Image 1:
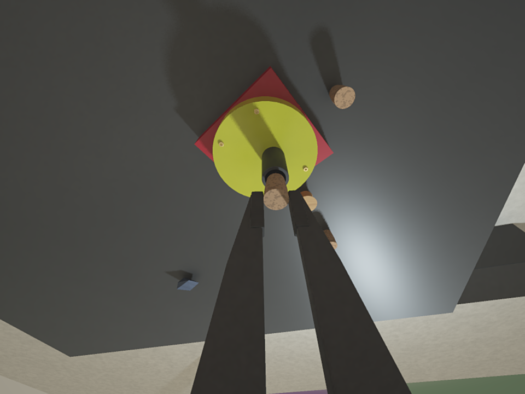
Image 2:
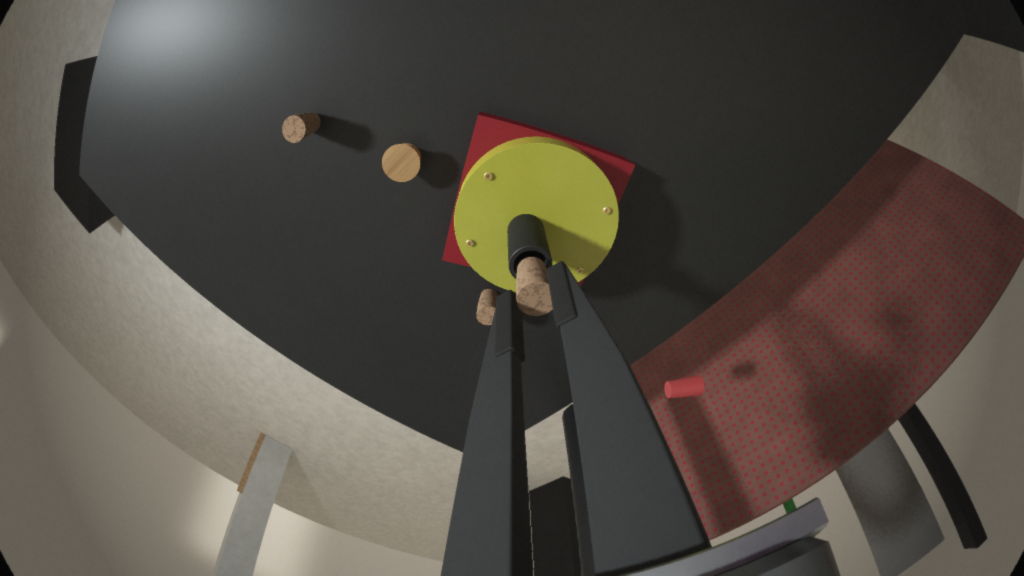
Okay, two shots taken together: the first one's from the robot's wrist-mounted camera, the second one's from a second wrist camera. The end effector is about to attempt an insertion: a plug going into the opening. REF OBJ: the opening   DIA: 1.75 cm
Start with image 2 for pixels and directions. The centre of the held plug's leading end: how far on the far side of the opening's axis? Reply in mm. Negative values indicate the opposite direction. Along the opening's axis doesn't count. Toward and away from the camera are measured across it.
0.1

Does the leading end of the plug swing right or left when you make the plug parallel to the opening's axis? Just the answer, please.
Right

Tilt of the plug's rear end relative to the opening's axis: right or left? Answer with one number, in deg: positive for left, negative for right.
-2

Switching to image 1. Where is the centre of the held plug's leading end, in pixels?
(275,181)

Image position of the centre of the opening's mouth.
(275,178)

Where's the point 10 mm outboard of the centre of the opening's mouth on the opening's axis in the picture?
(276,185)

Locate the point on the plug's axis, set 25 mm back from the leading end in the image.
(276,199)

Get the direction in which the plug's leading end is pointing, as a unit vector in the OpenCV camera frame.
[0.04, -0.57, 0.82]

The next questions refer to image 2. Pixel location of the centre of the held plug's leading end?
(531,269)

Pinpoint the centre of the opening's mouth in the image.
(530,265)

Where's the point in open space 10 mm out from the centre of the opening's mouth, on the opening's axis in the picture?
(532,276)

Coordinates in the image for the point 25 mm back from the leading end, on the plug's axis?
(537,298)

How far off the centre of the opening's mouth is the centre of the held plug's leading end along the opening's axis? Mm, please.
3.4 mm

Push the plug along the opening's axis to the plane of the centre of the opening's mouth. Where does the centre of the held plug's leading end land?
(530,265)

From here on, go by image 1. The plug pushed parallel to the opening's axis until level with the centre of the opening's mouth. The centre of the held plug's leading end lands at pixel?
(275,178)
